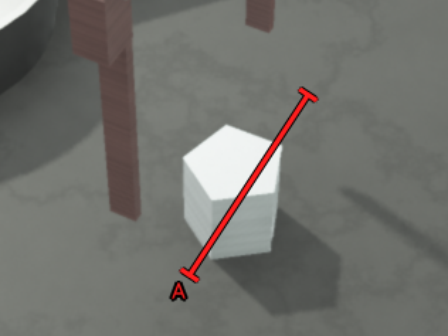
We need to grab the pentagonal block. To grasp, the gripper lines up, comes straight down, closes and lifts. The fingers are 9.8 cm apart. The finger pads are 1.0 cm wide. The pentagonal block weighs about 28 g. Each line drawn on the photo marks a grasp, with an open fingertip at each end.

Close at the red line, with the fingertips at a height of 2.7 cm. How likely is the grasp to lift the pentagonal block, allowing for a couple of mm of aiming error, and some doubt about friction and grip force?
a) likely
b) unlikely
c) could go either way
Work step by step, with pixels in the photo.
Open fingertips: (189, 275) and (308, 94)
Way in: clear.
The fingers overlap it by 0.8 cm from their tips.
Width at the pads: 3.2 cm
Once gripped, the pads press on it about 20° from head-on.
Weight: about 28 g
Center of mass: (234, 194), 0.6 cm horizontally from the middle of where it's gripped
The pads can hold that.
Answer: a
